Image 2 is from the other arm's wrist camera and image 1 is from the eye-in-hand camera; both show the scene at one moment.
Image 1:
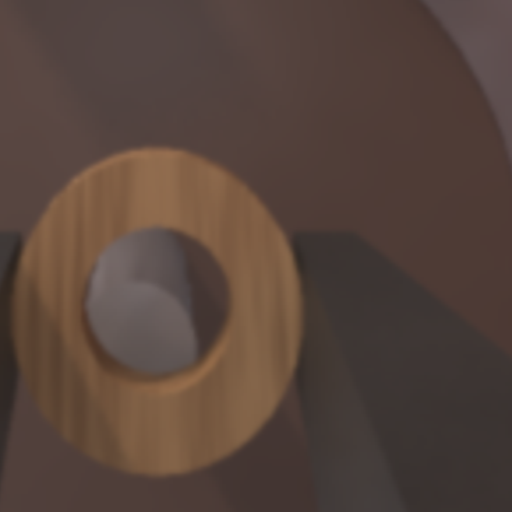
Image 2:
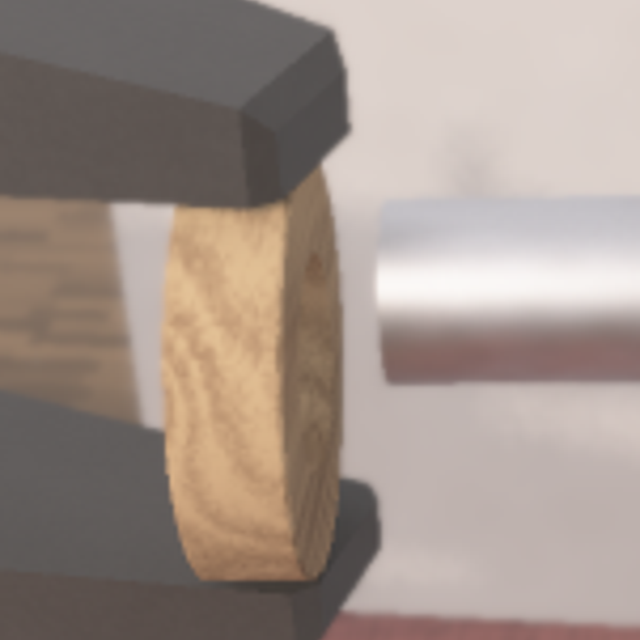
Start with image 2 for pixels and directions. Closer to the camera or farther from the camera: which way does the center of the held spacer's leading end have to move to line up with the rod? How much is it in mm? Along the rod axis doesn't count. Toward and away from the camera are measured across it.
5.1 mm farther
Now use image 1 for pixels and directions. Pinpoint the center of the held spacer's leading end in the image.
(157, 293)
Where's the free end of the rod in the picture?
(136, 347)
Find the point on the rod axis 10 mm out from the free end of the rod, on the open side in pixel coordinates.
(134, 370)
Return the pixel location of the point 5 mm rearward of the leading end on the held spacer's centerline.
(157, 302)
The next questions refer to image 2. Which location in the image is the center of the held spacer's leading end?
(316, 365)
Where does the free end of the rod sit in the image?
(387, 291)
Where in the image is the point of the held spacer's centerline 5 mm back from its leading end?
(253, 365)
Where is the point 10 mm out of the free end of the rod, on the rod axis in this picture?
(265, 293)
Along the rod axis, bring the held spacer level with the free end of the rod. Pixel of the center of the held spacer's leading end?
(381, 364)
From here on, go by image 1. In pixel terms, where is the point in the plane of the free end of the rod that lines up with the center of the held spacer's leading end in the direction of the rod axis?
(157, 284)
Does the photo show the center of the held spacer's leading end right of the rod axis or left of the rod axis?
Right
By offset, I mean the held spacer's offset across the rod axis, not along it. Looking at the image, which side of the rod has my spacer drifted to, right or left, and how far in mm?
Right, 2.7 mm
